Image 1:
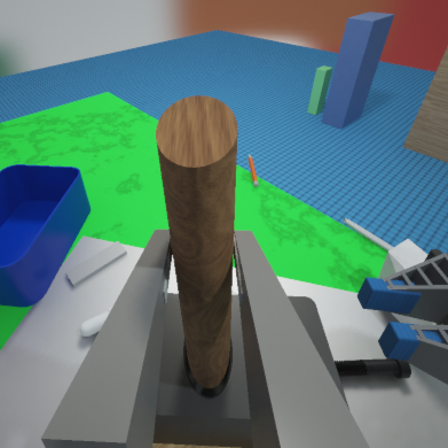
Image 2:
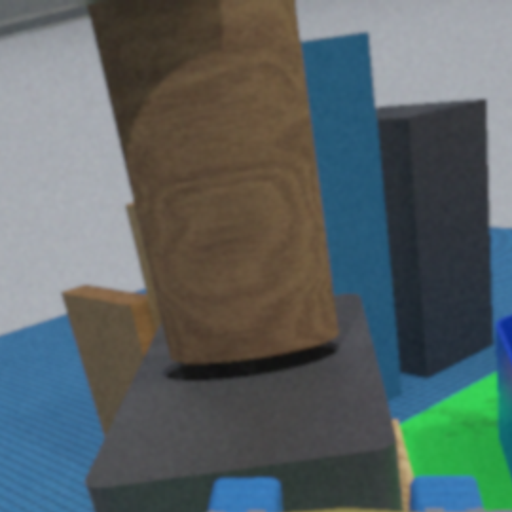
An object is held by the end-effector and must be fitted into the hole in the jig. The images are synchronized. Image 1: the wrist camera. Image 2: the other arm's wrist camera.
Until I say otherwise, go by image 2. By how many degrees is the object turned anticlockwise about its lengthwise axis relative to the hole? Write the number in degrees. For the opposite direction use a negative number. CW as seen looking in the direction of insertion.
0.0

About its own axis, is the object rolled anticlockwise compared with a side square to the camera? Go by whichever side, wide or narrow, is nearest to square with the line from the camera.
no

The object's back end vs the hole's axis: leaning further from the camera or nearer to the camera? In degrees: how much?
further, 2.1°

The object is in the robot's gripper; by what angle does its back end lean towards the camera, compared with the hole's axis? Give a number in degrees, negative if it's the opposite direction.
-2.1
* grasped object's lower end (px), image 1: [208, 341]
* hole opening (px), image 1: [207, 347]
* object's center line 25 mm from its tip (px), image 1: [206, 313]
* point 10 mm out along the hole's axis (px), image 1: [208, 337]
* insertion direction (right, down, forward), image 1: [0.03, 0.82, 0.58]
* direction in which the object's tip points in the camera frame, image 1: [0.07, 0.82, 0.57]
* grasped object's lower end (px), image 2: [254, 345]
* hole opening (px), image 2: [250, 359]
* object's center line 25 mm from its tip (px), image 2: [232, 228]
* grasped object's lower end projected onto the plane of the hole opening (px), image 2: [256, 358]
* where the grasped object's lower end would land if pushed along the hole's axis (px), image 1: [208, 344]

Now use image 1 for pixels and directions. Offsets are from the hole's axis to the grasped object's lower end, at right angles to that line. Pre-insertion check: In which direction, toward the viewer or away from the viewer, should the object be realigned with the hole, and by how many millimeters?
Toward the viewer, 1.4 mm

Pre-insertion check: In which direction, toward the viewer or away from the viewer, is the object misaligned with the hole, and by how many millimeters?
Away from the viewer, 1.4 mm
